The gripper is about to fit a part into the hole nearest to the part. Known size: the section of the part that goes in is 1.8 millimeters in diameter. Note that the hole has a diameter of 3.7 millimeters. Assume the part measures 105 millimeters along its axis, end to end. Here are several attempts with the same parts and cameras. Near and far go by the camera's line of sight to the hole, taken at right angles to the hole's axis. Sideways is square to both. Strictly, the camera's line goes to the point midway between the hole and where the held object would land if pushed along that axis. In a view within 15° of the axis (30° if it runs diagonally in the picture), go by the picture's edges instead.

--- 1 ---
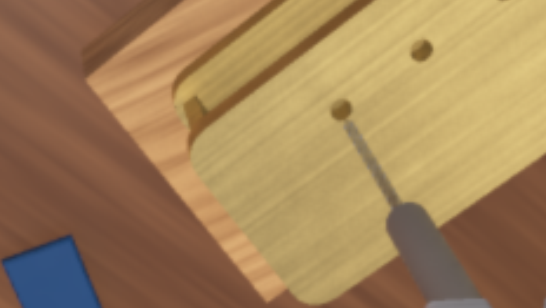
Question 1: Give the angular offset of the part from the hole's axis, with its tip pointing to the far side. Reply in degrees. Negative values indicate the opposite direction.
-0.3
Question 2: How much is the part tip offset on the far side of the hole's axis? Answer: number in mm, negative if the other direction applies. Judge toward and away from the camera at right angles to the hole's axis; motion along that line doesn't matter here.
0.1
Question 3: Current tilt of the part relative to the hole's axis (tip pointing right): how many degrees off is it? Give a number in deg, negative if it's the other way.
0.0
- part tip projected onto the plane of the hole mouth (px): [340, 111]
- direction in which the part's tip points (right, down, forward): [-0.05, -0.54, 0.84]

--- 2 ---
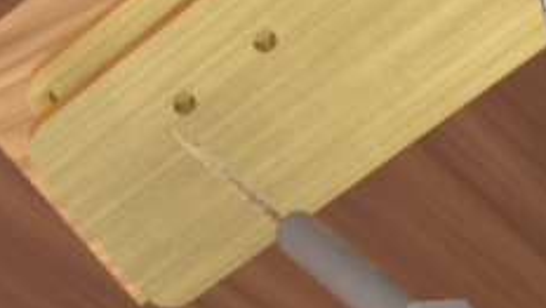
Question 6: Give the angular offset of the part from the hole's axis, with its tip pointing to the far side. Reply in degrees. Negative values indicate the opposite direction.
-6.2
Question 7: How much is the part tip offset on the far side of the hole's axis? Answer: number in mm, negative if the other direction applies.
3.6
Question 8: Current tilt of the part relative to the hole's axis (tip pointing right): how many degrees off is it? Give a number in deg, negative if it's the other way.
-16.7
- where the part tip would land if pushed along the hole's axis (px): [174, 129]
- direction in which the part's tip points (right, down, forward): [-0.35, -0.51, 0.79]

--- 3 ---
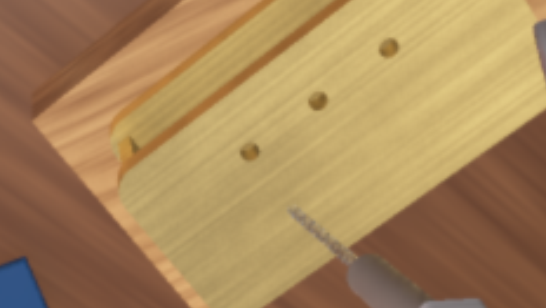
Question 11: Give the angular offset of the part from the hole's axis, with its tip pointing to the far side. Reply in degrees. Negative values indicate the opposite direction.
6.0
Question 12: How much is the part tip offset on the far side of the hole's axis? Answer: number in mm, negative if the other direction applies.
-2.2
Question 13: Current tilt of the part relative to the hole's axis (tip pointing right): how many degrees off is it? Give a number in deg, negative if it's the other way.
-8.7
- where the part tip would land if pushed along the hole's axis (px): [258, 136]
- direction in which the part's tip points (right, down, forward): [-0.14, -0.39, 0.91]

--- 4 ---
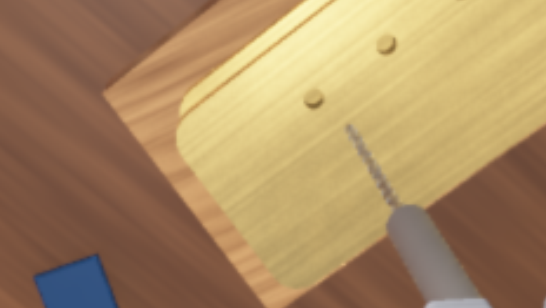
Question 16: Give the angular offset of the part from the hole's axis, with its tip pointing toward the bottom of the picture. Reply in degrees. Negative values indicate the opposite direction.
-8.8
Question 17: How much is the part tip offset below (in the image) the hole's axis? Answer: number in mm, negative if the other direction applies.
-0.3
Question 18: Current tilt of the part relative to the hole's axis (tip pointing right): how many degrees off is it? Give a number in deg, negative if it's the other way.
-7.3
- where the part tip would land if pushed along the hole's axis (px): [334, 97]
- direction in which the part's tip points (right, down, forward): [-0.05, -0.53, 0.85]

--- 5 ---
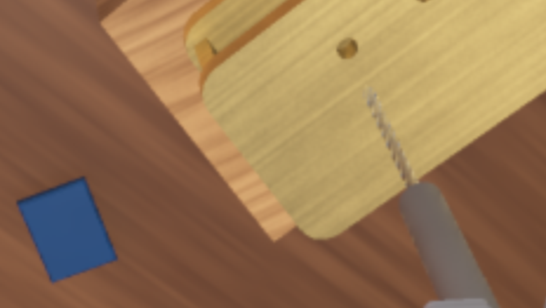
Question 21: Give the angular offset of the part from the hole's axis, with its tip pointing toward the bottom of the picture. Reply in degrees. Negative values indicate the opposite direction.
-2.8
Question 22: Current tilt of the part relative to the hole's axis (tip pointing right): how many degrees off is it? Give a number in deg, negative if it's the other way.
1.5
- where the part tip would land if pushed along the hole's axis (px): [341, 48]
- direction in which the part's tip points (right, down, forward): [-0.02, -0.59, 0.81]

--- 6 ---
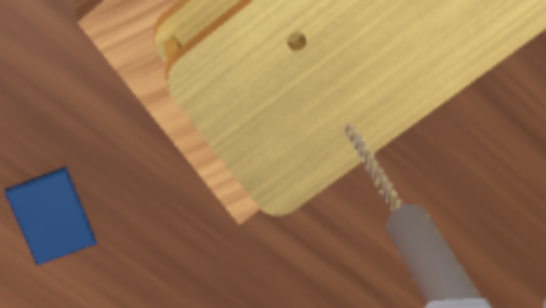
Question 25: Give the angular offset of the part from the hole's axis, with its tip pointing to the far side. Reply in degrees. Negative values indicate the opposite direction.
0.0
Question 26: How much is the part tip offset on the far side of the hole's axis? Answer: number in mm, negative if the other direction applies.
0.0
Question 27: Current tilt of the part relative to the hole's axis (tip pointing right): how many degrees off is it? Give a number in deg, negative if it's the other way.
0.0
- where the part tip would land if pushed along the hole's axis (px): [296, 41]
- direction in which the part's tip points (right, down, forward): [-0.05, -0.53, 0.85]
